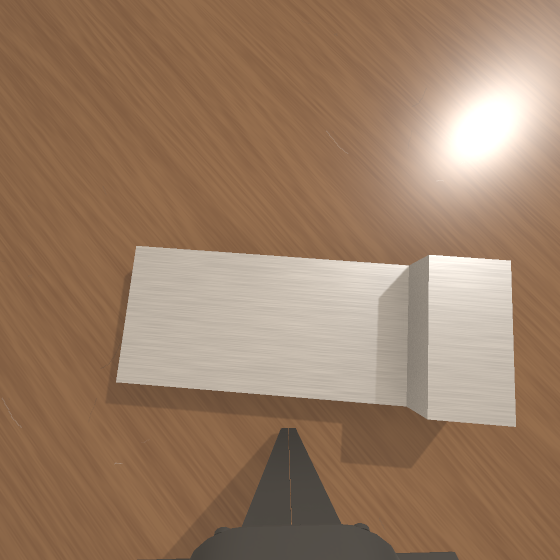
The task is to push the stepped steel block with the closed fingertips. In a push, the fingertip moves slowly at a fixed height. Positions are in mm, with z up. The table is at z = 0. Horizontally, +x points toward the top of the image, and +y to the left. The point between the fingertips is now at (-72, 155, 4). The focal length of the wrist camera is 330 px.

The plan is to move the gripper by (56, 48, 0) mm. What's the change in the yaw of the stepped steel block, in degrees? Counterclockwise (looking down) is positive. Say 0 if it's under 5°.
-22

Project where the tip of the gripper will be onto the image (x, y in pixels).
(183, 303)

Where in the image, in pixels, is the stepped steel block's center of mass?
(328, 327)

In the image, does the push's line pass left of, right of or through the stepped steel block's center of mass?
Left of it

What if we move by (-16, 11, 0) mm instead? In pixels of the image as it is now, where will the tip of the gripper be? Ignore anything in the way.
(262, 471)
